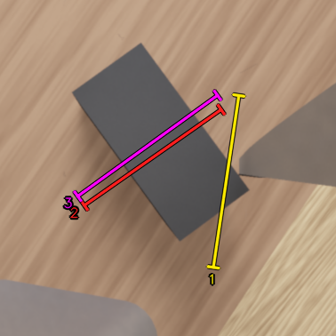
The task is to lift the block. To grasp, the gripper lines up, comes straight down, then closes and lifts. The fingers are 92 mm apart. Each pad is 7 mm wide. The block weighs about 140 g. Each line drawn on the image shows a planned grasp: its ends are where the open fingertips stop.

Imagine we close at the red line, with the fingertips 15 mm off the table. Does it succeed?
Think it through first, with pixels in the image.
Open fingertips: [84, 205] and [221, 109]
Way in: clear.
The fingers overlap it by 28 mm from their tips.
Width at the pads: 40 mm
Once gripped, the pads press on it head-on.
Weight: about 140 g
Center of mass: [155, 143], 6 mm horizontally from the middle of where it's gripped
The pads can hold that.
Answer: Yes.
